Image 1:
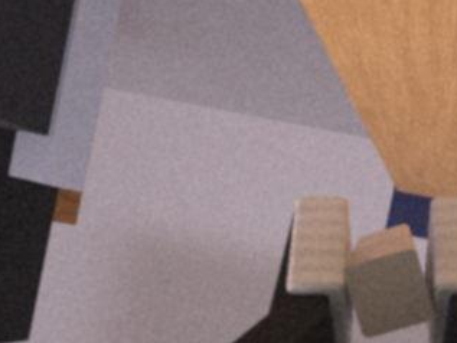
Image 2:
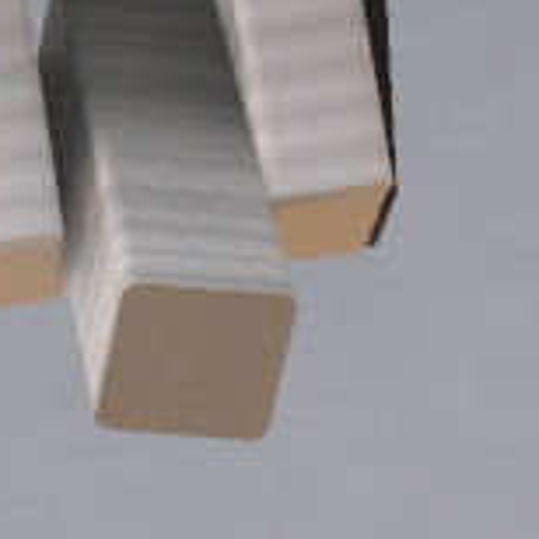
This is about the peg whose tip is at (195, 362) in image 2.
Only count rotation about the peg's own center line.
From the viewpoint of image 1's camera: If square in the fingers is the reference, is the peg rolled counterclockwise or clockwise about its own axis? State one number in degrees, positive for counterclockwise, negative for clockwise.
16
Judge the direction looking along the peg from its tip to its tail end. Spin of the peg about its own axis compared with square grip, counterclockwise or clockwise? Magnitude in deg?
clockwise, 16°
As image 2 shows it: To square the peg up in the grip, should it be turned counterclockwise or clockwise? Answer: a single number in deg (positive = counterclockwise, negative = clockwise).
16
